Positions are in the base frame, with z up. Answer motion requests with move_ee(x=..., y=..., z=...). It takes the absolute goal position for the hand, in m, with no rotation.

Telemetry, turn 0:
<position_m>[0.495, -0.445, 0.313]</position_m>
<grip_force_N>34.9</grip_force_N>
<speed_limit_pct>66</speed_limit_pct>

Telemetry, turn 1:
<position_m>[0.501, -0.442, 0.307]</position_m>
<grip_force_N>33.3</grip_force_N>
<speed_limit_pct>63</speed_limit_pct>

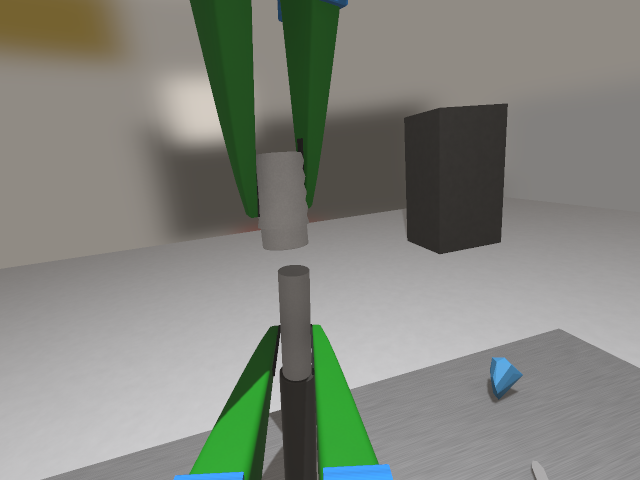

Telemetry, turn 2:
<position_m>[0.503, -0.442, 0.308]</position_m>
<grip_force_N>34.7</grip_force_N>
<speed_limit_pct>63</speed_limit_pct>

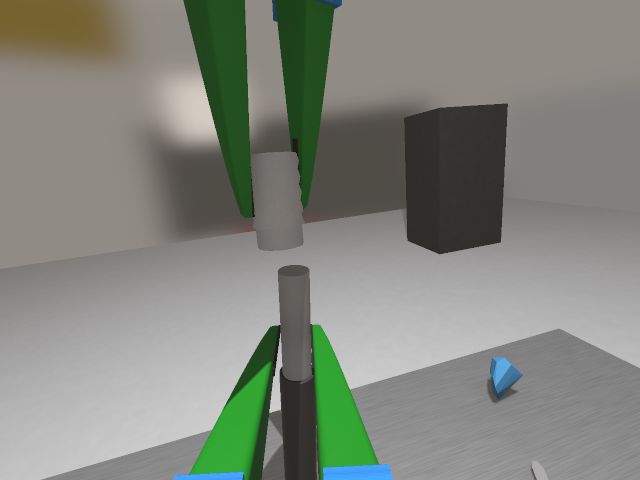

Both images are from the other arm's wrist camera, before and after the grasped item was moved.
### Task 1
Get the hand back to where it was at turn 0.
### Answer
move_ee(x=0.495, y=-0.445, z=0.313)
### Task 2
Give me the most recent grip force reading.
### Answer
34.7 N
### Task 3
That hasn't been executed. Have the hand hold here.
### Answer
move_ee(x=0.503, y=-0.442, z=0.308)
